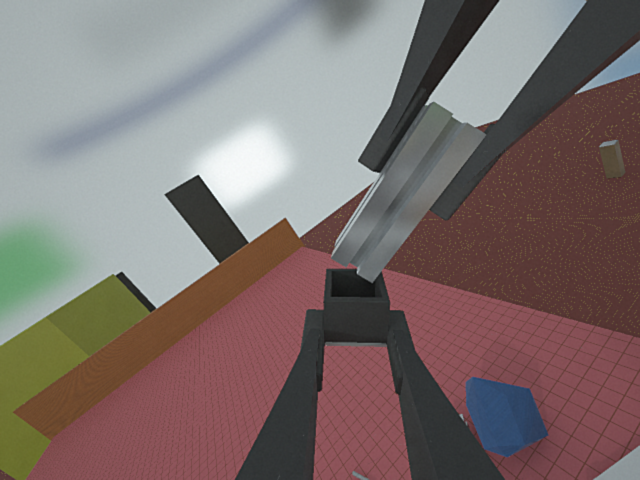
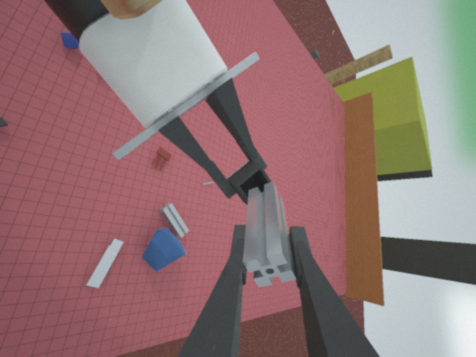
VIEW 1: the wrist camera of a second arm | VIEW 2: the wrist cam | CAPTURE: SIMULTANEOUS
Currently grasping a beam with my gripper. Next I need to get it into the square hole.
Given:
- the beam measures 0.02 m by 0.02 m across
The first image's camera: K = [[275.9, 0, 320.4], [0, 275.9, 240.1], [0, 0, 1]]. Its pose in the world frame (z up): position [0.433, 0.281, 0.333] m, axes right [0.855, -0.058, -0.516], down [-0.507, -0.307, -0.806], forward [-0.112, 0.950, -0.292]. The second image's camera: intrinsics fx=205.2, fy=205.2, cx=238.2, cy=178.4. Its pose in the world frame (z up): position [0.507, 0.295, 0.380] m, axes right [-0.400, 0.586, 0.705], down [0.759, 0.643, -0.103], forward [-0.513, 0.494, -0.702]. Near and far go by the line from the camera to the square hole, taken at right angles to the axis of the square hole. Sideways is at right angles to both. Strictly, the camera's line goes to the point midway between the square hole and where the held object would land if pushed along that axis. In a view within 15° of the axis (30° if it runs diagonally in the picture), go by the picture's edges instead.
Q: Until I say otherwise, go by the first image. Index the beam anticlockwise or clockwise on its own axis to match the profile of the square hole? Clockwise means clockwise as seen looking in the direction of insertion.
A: anticlockwise

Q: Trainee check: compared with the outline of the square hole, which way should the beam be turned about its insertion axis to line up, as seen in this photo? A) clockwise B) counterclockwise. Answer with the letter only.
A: B
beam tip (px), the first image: (353, 260)
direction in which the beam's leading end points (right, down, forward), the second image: [0.09, -0.49, 0.87]
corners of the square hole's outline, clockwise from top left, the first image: (331, 271), (376, 271), (382, 297), (330, 296)
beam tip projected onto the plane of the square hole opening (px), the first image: (352, 274)

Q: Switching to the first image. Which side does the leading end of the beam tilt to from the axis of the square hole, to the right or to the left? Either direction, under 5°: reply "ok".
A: left

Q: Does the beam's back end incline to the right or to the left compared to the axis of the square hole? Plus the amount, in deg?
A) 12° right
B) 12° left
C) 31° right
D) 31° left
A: C
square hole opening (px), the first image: (354, 283)
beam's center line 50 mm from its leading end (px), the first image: (423, 159)

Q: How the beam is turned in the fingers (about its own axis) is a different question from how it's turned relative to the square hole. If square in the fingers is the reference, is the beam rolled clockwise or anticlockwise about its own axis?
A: anticlockwise
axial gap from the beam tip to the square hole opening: 7.4 mm
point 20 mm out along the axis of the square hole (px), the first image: (355, 240)
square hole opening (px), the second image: (256, 187)
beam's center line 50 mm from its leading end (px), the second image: (268, 246)
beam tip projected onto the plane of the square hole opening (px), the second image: (261, 193)
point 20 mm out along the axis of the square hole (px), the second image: (269, 194)
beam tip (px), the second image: (266, 196)

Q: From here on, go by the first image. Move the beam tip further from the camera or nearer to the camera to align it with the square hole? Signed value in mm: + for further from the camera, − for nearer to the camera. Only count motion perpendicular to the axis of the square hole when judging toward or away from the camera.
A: -7.1

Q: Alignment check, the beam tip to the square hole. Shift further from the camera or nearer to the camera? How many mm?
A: nearer, 7.1 mm

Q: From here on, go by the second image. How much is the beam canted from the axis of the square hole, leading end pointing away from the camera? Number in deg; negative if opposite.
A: 14

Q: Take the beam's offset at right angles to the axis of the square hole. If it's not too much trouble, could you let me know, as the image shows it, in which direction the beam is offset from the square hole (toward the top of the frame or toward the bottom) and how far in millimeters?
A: Toward the bottom of the frame, 2.2 mm
